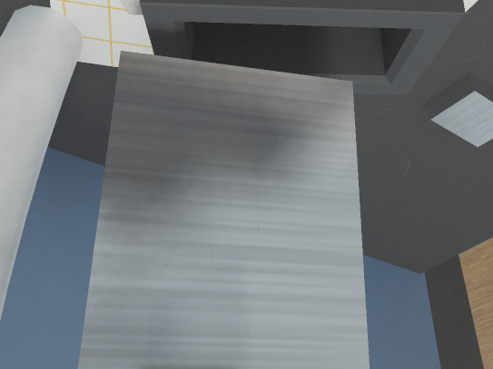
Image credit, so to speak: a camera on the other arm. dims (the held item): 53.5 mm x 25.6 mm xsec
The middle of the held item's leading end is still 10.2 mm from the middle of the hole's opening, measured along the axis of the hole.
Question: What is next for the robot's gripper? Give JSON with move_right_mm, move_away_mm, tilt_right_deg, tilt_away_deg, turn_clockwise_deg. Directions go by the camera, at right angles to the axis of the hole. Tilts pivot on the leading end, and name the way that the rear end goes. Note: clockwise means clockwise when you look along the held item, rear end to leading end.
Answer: {"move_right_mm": 15.7, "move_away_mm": 1.5, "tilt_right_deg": 0, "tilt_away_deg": 0, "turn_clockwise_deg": -12}
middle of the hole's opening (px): (293, 56)
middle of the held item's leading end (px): (230, 89)
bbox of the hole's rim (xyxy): [182, 26, 414, 82]
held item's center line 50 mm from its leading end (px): (221, 305)
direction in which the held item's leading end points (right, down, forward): [0.02, -0.92, 0.40]
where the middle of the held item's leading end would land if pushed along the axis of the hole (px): (231, 53)
